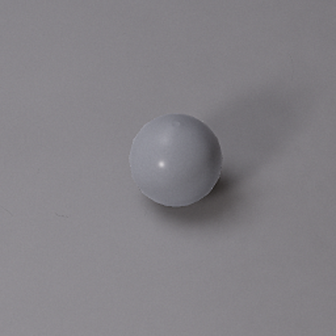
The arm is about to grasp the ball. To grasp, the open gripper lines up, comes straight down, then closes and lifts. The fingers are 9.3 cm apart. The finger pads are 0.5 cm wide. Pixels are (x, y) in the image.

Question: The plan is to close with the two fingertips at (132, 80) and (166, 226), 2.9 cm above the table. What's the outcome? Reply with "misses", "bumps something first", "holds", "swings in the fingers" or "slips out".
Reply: slips out
